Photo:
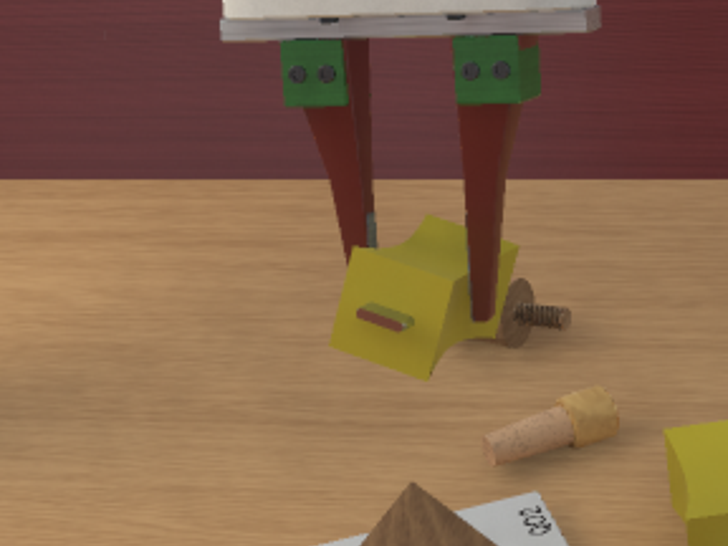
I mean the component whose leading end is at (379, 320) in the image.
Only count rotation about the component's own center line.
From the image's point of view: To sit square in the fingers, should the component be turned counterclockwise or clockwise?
counterclockwise
